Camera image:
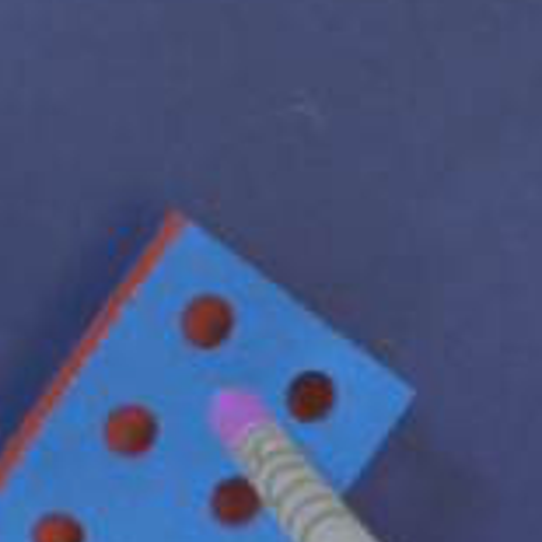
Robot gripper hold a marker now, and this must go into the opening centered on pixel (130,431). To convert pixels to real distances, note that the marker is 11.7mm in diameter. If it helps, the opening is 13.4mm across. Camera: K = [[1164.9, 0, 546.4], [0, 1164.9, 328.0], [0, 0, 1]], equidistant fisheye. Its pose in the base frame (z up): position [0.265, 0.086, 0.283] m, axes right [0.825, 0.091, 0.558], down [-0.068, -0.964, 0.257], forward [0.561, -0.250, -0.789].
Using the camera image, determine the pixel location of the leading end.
(217,390)
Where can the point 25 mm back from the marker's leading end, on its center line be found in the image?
(246,429)
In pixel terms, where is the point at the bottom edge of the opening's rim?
(132,458)
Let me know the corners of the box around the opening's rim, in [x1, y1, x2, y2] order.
[102, 402, 158, 459]
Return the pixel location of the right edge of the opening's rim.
(158,428)
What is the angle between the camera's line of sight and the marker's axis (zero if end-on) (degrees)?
25
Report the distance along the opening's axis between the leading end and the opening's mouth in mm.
Hard to tell from nearly end-on: about 0 to 11 mm. A side view would help.
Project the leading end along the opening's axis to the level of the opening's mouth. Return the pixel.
(217,390)
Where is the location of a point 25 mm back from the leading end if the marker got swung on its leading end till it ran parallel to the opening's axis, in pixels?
(234,412)
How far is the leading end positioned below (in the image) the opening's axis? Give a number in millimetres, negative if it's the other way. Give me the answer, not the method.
-8.0
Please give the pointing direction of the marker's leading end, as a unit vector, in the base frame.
[0.07, 0.03, -1.00]
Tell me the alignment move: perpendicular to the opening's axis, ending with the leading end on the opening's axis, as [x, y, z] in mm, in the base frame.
[-20.9, -8.8, -2.5]
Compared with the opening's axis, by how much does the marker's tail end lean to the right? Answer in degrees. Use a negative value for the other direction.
6
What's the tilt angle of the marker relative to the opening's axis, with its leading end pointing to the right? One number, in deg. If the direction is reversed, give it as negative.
-6
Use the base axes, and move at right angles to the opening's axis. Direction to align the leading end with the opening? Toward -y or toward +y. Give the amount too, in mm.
8.8 mm -y
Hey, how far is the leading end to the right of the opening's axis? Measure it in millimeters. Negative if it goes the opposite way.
21.4
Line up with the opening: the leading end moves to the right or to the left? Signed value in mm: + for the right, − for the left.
-21.4
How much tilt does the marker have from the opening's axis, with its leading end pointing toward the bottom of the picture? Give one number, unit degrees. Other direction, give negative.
-10
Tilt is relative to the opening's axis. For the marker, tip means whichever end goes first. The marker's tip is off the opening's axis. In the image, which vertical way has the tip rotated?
Up
